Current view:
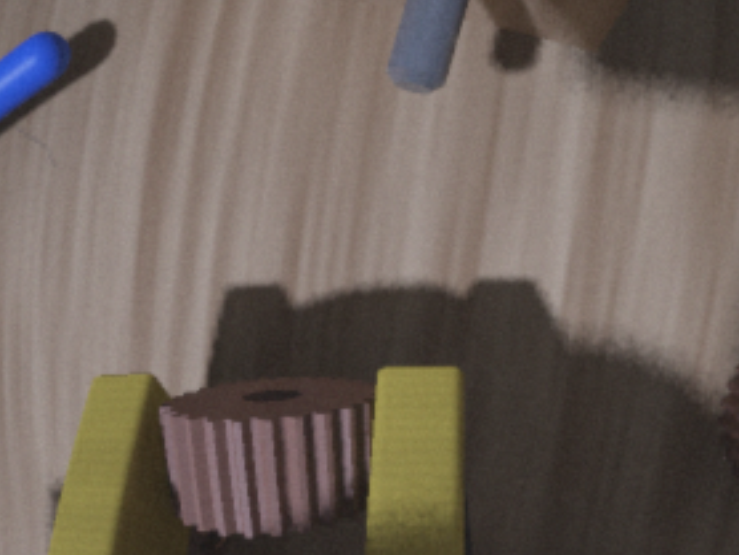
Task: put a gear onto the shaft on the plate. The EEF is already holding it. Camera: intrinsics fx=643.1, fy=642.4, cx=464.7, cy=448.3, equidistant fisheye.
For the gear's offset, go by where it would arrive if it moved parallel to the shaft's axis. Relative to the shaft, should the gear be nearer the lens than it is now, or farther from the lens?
Nearer
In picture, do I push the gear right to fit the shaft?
Yes
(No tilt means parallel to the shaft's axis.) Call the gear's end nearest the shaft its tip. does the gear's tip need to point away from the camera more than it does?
no
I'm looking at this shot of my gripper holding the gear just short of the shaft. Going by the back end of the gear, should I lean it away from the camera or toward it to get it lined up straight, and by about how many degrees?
Away from the camera, 3°
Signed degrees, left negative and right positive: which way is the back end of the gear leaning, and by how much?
+13°
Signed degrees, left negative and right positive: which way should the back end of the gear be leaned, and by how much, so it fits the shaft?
-13°
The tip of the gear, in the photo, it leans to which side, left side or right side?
left
